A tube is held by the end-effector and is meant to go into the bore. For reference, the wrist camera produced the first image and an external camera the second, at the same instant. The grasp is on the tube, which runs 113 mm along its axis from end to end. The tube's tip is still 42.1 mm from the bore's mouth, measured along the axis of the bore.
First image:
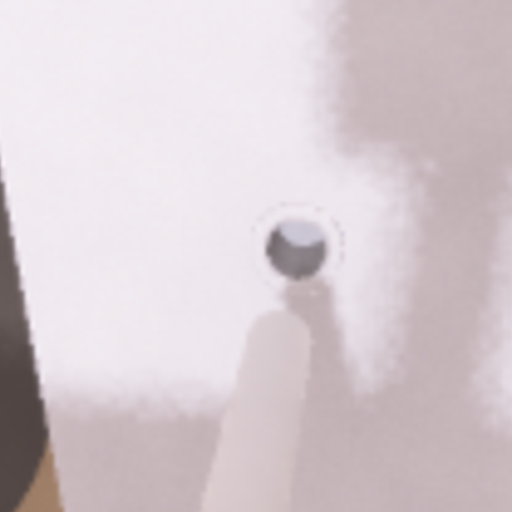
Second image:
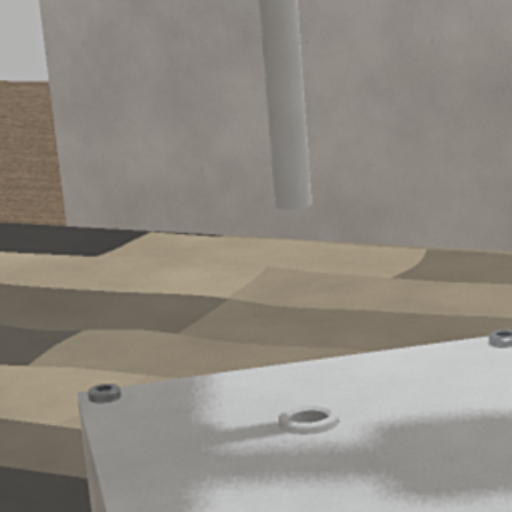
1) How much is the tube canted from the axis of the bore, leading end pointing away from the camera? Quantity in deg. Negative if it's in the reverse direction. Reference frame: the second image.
0
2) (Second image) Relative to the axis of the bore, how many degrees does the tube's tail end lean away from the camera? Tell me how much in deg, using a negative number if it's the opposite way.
0
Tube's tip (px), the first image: (278, 341)
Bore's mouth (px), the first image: (296, 251)
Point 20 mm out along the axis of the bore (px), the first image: (287, 290)
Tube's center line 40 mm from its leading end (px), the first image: (253, 469)
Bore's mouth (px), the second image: (308, 414)
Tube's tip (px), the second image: (293, 205)
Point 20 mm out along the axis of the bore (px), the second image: (301, 317)
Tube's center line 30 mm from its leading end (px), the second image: (281, 41)
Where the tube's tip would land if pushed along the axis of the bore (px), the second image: (308, 415)
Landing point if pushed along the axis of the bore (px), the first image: (298, 251)
